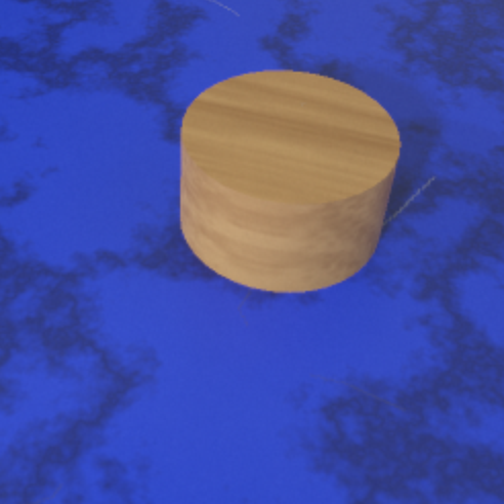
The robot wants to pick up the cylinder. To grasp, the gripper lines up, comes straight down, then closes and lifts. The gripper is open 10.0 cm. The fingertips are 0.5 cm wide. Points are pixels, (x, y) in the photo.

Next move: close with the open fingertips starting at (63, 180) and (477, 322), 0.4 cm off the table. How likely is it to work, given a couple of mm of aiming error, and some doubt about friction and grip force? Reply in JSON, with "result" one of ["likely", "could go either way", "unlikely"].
{"result": "could go either way"}
